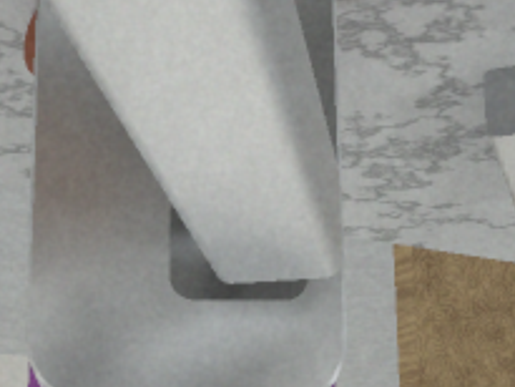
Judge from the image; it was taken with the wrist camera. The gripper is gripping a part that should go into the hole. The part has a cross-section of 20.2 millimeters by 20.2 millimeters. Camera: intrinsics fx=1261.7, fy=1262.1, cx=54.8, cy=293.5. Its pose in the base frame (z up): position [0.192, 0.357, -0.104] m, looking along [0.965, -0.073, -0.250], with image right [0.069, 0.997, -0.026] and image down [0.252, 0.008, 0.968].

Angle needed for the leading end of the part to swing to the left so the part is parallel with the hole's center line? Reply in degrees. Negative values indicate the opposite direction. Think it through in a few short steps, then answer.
Leading end at (276, 220)
50 mm back along its center line: (220, 86)
If it were straight, that would be at (317, 96)
The difference has a component of 96.5 px to the left
At about 8.09 px/mm, that's 96.5 / 8.09 = 11.9 mm
Its rear end leans asin(11.9 / 50) = 14° that way, so its leading end points to the right
Final answer: +14
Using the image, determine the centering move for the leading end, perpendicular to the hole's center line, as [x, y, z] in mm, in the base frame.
[0.0, -5.6, -0.6]
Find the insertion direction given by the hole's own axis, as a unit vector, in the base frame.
[1.00, 0.00, 0.00]
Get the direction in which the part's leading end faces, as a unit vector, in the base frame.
[0.97, 0.24, 0.04]
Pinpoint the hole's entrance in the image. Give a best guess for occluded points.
(238, 234)
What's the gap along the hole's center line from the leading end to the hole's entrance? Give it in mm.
9.3 mm
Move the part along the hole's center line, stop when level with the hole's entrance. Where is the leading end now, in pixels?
(271, 238)
